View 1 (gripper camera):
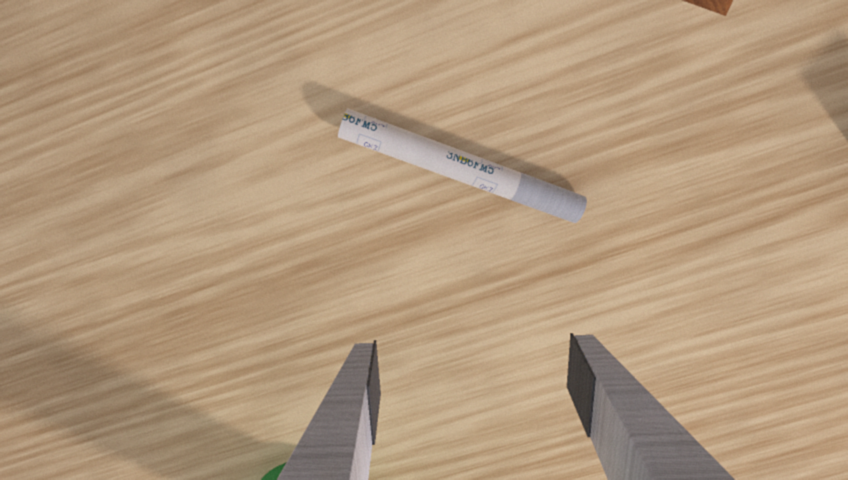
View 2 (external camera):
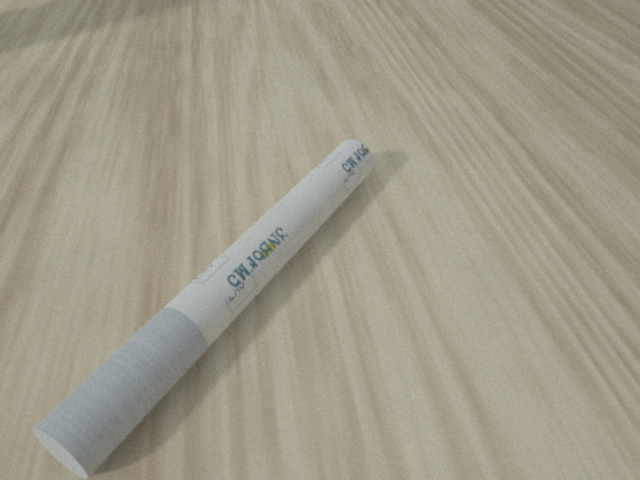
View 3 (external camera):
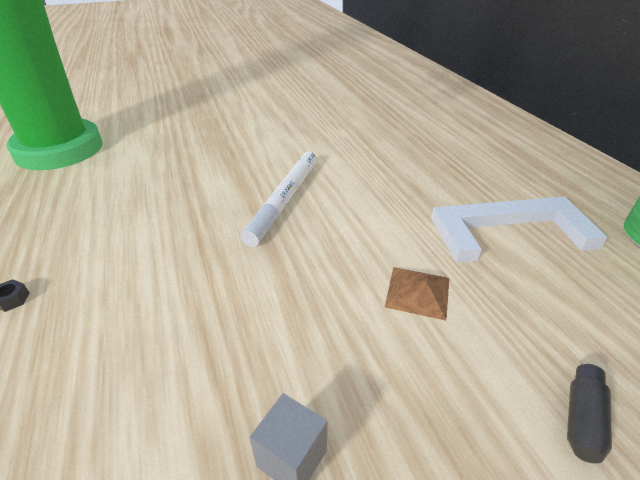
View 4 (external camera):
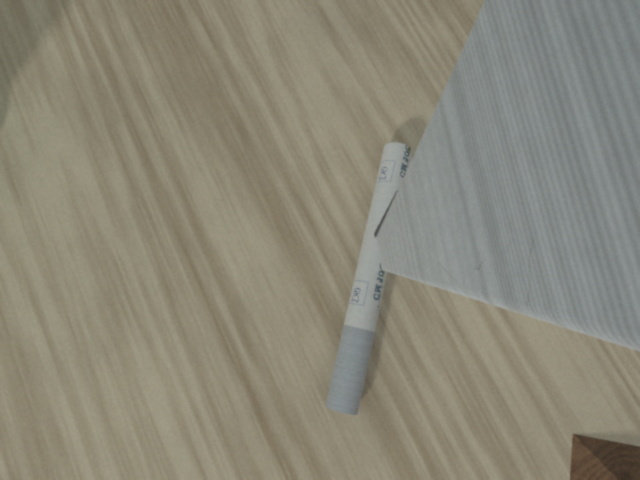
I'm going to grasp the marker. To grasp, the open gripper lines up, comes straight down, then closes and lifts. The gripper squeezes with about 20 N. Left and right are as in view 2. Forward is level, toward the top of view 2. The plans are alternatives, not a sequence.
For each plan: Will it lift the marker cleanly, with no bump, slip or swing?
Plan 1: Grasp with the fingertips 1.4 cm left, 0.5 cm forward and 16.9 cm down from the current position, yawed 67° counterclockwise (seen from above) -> No
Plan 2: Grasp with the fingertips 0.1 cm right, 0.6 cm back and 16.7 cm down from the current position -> No
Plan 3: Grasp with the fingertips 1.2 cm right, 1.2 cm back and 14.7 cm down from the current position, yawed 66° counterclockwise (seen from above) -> No
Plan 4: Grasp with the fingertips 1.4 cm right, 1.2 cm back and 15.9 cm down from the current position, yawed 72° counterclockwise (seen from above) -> No
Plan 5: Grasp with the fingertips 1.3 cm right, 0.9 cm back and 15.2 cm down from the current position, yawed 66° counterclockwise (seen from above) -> No
